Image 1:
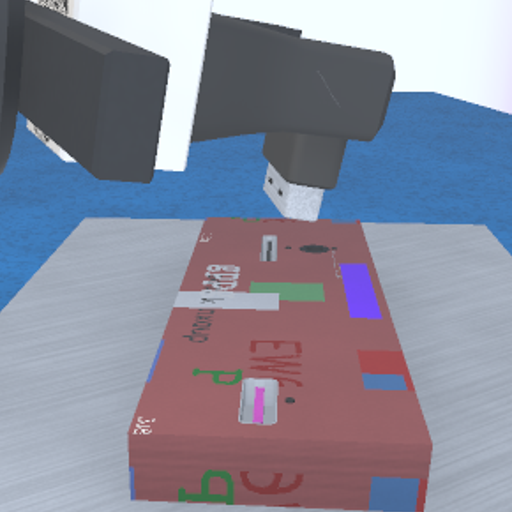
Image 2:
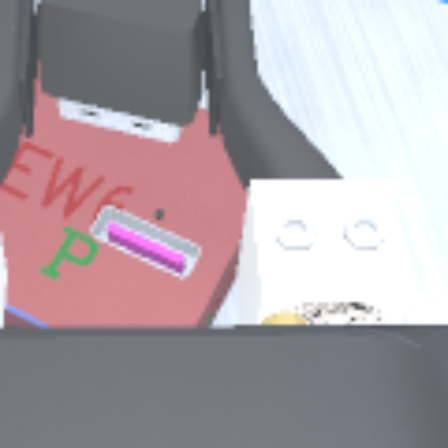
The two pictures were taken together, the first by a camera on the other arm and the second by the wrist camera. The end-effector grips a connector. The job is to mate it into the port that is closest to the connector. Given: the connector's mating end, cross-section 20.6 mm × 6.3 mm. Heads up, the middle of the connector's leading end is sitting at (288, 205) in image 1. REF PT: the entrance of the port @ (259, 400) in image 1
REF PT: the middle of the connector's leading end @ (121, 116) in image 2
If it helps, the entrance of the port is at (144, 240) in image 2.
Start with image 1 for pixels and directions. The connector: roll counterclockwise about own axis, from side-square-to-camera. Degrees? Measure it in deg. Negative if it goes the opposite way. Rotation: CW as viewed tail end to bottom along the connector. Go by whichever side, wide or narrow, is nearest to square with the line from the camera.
15

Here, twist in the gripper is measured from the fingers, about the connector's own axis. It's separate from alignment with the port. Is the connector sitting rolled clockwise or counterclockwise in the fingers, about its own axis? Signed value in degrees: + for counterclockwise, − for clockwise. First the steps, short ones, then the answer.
Across its bottom, its midline runs from (271, 202) to (304, 207)
Square in the fingers, that would run from (273, 203) to (302, 206)
So it's rolled about 18° clockwise
=> -18

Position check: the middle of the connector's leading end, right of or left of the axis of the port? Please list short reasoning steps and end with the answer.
Bottom at (288, 205), port at (259, 400)
Gap along the axis ≈ 38.3 mm
Pushed straight in, it lands at (280, 393)
Its miss has a component of 20.9 px right
Scale that way ≈ 4.93 px/mm
Offset = 20.9 / 4.93 = 4.2 mm
=> right

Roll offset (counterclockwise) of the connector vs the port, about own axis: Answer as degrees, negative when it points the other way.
12

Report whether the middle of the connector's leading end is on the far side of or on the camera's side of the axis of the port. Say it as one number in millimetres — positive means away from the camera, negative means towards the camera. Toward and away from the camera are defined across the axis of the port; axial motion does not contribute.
3.4

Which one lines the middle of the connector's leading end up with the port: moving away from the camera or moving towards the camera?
towards
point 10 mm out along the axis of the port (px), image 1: (260, 354)
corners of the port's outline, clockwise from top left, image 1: (244, 378), (276, 379), (275, 424), (239, 422)
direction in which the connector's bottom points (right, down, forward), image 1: [-0.18, 0.87, 0.46]
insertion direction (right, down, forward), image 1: [0.00, 0.89, 0.45]
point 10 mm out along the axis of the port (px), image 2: (140, 218)
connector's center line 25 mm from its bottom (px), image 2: (120, 9)
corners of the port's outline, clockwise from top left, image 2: (106, 205), (200, 248), (185, 278), (89, 233)
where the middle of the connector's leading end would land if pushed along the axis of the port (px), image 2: (139, 216)

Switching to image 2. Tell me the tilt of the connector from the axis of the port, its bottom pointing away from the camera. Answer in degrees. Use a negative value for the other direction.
-8

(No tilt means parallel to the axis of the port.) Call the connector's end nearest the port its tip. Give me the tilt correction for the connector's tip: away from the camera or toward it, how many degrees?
Away from the camera, 8°
